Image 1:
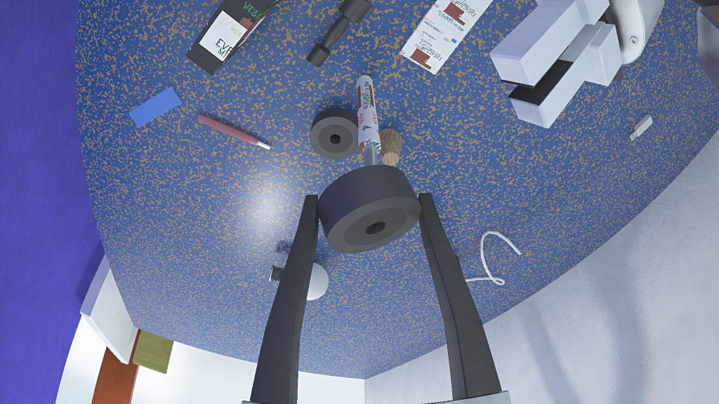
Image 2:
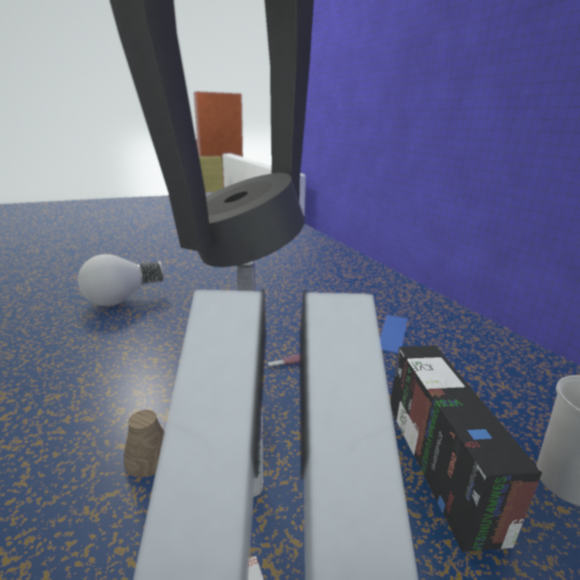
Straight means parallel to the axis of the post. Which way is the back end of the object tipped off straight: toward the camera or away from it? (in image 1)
The back end is tipped away from the camera.

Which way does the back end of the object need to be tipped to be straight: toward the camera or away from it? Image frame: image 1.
The back end needs to be tipped toward the camera.

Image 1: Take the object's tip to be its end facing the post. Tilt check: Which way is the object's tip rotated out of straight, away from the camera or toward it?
The tip is rotated 13° toward the camera.

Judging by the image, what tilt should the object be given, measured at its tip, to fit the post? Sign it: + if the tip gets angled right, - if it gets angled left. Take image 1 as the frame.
17°

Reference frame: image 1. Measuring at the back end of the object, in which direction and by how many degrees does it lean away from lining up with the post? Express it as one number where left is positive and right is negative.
-17°

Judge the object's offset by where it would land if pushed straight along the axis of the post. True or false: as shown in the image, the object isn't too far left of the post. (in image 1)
False

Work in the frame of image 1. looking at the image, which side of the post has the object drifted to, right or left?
left

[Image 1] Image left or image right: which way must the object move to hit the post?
Image right
